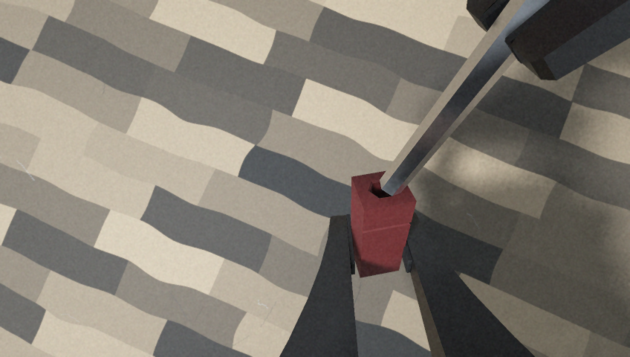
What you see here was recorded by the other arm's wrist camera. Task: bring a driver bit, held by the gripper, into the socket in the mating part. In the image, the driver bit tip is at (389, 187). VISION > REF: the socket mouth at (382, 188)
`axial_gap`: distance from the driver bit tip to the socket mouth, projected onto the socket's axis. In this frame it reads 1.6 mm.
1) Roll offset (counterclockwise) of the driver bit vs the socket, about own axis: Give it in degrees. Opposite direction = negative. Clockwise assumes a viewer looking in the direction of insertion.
21
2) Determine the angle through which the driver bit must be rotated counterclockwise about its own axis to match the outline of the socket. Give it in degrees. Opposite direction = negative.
-21
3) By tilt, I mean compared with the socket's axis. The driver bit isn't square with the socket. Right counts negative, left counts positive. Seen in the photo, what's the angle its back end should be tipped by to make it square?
22°
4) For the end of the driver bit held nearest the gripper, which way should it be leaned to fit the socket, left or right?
left
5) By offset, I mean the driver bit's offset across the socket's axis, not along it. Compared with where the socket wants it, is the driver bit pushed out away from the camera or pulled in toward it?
Pulled in
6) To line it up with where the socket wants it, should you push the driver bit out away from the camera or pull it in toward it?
Push out
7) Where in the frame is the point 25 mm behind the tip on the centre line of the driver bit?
(495, 53)
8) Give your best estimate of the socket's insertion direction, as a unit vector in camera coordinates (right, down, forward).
[0.08, 0.72, 0.69]
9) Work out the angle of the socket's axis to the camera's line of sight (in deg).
45 deg
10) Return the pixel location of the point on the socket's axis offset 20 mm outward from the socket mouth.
(394, 86)
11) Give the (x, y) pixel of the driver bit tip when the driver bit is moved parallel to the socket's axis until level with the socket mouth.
(388, 193)
